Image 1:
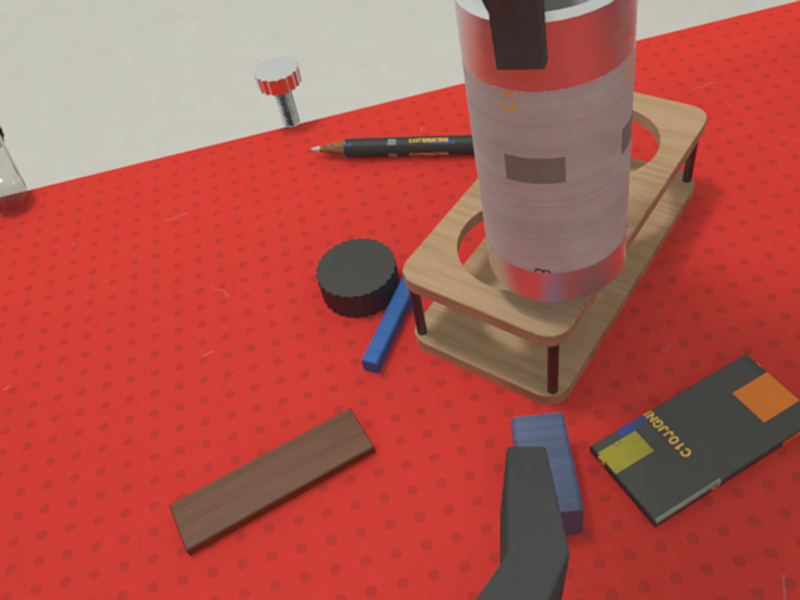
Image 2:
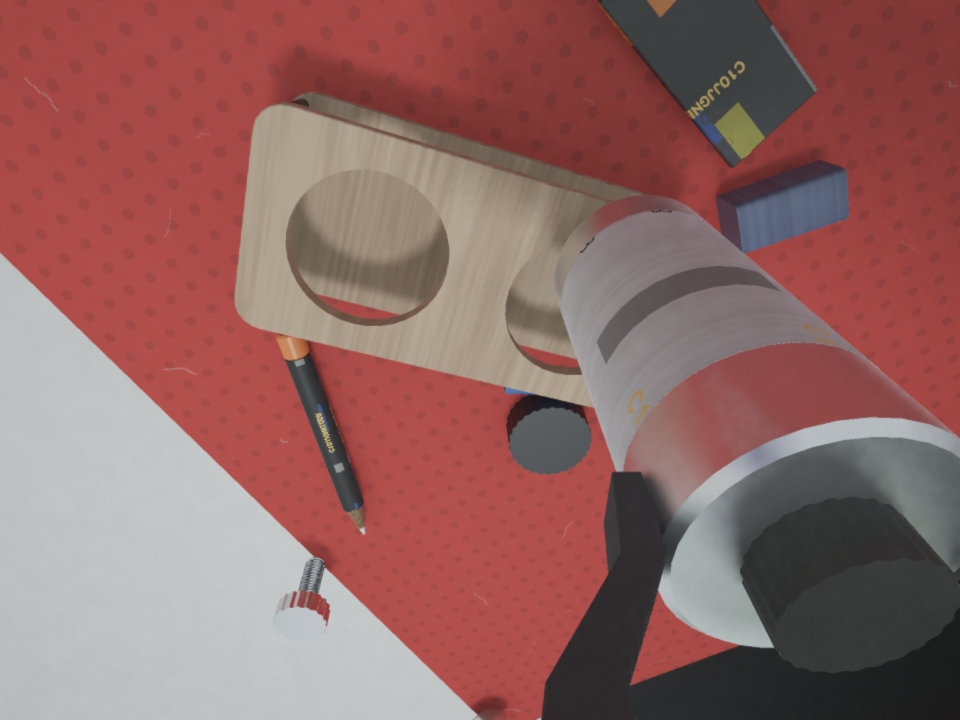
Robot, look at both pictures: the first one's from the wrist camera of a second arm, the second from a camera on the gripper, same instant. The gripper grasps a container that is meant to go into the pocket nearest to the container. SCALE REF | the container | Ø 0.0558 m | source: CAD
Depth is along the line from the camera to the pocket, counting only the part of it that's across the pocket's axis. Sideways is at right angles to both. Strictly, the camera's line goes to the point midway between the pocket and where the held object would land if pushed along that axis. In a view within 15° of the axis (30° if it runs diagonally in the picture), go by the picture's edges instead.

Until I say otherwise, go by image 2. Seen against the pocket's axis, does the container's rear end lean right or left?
left

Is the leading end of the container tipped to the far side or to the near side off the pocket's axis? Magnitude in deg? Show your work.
Leading end at (632, 273)
50 mm back along its center line: (680, 344)
If it were straight, that would be at (682, 337)
The difference has a component of 5.3 px to the far side
At about 3.05 px/mm, that's 5.3 / 3.05 = 1.7 mm
Its rear end leans asin(1.7 / 50) = 2° that way, so its leading end points to the near side
Answer: near side, 2 deg

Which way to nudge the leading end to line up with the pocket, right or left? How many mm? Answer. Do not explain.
left, 22.5 mm

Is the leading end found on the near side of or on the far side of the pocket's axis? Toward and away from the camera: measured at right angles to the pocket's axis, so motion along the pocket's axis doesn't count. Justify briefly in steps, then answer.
Image 2: leading end at (632, 273), pocket at (580, 309)
Image 1: leading end at (556, 254), pocket at (521, 242)
Let g be the gap along the axis, d the offset away from image 2's camera, and s the offset to the right in image 2
s ≈ 22.5 mm
In image 2 it looks -3.7 mm out along the axis: 0.45 g + 0.89 d - 0.1 s = -3.7
In image 1 it looks -5.7 mm out along the axis: 0.71 g - 0.25 d - 0.66 s = -5.7
Solving: g = 10.5 mm, d = -6.9 mm
Answer: near side
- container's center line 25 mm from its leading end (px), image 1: (554, 210)
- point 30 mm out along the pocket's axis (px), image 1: (519, 192)
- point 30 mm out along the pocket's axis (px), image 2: (598, 346)
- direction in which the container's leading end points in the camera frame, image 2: [-0.04, -0.52, 0.85]
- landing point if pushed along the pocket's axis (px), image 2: (625, 262)
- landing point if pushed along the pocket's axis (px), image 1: (556, 272)

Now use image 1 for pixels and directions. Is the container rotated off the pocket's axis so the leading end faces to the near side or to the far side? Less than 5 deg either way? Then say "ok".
ok

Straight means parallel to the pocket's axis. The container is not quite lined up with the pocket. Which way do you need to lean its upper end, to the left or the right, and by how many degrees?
To the right, 2°

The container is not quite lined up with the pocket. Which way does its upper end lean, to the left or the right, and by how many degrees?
To the left, 2°
